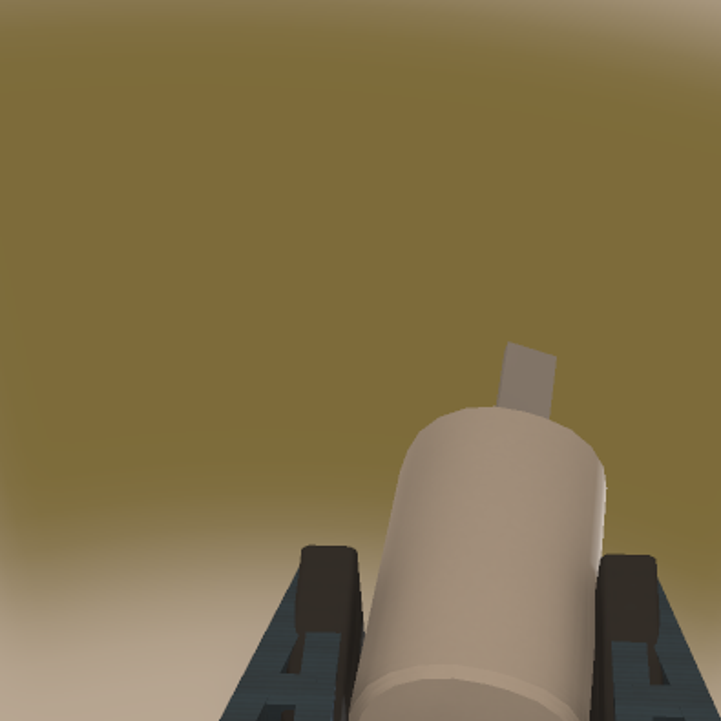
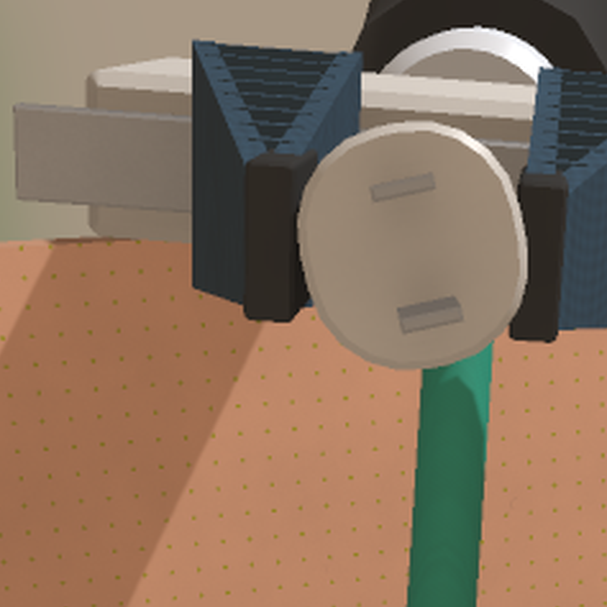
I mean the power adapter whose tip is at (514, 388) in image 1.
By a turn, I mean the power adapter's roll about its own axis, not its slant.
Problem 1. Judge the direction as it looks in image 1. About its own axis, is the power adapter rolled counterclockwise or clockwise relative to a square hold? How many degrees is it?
clockwise, 16°

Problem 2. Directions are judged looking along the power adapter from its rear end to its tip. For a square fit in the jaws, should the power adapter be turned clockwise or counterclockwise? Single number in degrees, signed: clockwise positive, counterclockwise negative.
-16

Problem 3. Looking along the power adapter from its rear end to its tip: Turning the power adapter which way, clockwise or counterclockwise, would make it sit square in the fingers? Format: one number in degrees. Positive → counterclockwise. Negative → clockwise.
+16
